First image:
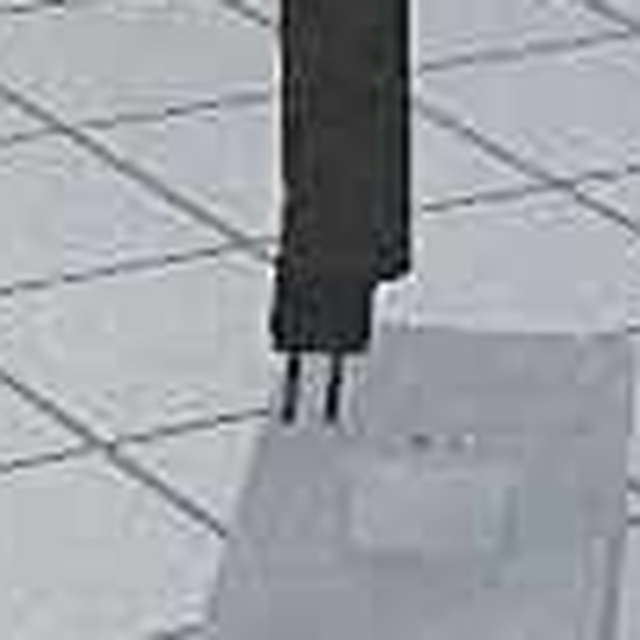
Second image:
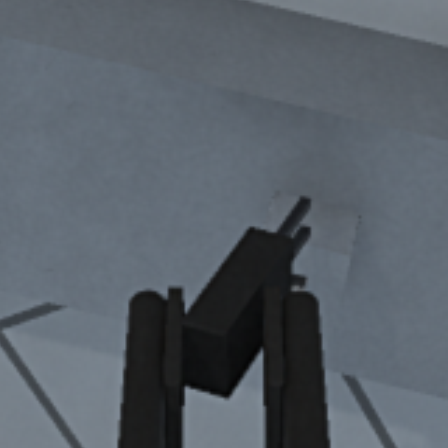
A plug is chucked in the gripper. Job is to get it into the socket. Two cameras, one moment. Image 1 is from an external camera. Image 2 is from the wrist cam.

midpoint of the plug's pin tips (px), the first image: [308, 419]
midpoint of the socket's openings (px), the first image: [438, 439]
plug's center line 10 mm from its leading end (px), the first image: [320, 325]
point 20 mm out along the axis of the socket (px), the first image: [446, 221]
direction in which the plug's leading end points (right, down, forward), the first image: [-0.19, 0.81, 0.56]
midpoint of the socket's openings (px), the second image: [294, 295]
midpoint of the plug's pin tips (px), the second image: [306, 215]
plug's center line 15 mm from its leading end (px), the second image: [244, 303]
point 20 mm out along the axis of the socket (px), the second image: [262, 416]
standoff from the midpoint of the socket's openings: 1.5 mm
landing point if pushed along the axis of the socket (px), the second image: [308, 208]
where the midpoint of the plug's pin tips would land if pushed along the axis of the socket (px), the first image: [308, 435]
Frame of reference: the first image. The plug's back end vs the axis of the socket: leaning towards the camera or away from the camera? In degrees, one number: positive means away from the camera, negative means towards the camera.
-14
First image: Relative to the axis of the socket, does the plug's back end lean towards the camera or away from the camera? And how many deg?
14° towards
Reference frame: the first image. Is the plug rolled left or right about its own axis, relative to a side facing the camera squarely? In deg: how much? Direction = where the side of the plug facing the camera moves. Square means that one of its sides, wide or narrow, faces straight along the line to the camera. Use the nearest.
Can't tell exactly from this view: somewhere between 31° left and 24° right. A closer look or another angle would help.
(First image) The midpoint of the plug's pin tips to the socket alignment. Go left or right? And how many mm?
11.0 mm right
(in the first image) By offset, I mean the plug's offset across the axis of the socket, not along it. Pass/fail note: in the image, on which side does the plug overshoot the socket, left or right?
Left
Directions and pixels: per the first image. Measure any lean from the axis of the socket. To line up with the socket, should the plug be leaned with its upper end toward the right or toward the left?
Its upper end should be leaned toward the left.
